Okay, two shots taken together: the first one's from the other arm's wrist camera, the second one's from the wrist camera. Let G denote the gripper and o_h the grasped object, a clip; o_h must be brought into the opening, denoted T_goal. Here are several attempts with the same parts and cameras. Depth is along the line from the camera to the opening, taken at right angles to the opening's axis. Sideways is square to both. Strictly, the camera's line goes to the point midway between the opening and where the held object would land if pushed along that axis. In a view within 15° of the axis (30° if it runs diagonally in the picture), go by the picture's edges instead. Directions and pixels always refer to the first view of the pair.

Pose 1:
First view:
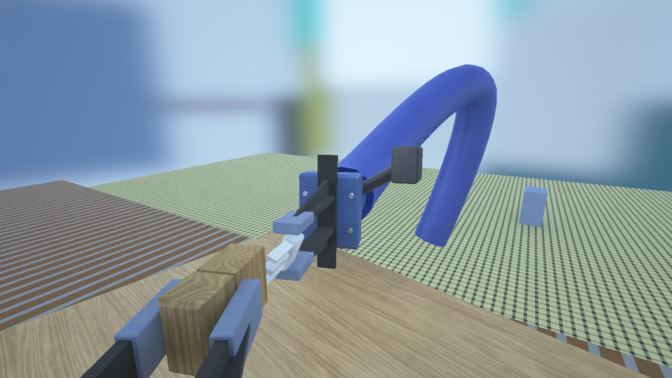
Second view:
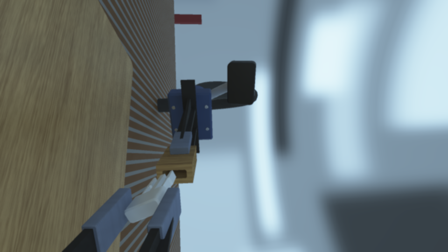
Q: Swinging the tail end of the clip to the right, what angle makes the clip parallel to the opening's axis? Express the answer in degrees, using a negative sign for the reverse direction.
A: -3
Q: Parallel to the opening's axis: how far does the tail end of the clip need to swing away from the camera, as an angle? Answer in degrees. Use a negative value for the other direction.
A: -3
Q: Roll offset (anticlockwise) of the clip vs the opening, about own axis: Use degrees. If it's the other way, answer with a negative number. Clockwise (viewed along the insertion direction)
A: 23
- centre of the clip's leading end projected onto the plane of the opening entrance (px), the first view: [256, 282]
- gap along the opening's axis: 11 mm

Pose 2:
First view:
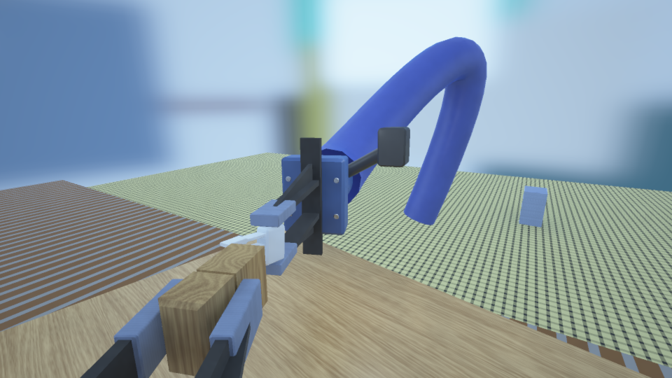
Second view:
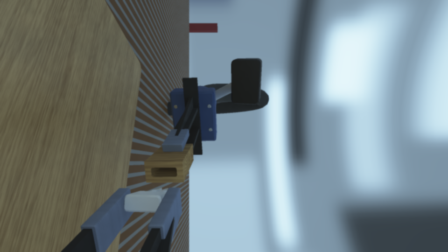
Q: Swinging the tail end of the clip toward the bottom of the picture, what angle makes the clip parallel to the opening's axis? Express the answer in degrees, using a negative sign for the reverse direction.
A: -19
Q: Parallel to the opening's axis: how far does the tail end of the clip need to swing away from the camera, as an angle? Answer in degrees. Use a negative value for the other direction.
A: 11
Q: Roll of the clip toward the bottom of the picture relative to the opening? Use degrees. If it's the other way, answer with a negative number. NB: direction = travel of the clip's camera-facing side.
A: 0
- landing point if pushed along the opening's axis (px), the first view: [220, 262]
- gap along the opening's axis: 3 mm
